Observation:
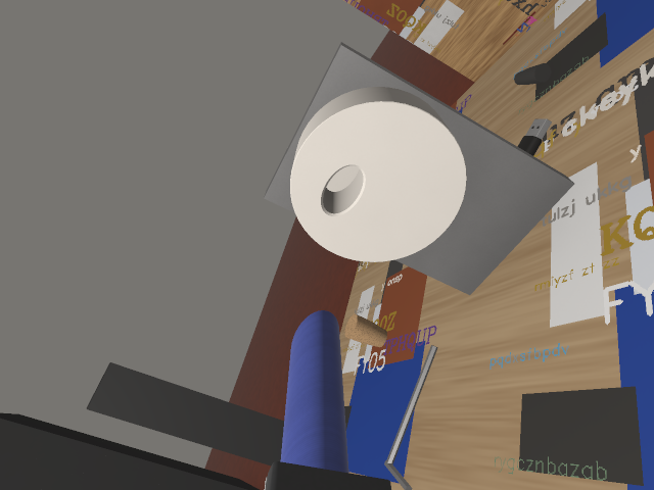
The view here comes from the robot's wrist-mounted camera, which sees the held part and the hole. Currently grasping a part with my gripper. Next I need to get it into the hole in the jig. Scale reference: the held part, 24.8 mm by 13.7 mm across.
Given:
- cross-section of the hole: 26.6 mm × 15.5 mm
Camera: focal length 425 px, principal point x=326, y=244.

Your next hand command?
Swing the part's tail end 2 deg to the left and 7 deg further from the camera, pivoting on its leading end. Roll it 11 deg clockwise, as seen from its tail end. Shift the part 9 mm to the right and 10 mm nearer to the camera. Then guide it straight in.
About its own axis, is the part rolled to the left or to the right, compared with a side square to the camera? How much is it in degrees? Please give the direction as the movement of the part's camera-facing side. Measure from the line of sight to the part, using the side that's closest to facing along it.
16 deg right
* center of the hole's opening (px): x=342, y=191
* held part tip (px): x=314, y=343
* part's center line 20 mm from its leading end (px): x=314, y=392
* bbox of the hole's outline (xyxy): [322, 166, 363, 214]
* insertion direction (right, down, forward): [0.02, -0.54, 0.84]
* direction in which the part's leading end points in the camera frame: [-0.02, -0.44, 0.90]
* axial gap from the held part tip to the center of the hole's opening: 87 mm
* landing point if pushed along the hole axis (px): x=323, y=209
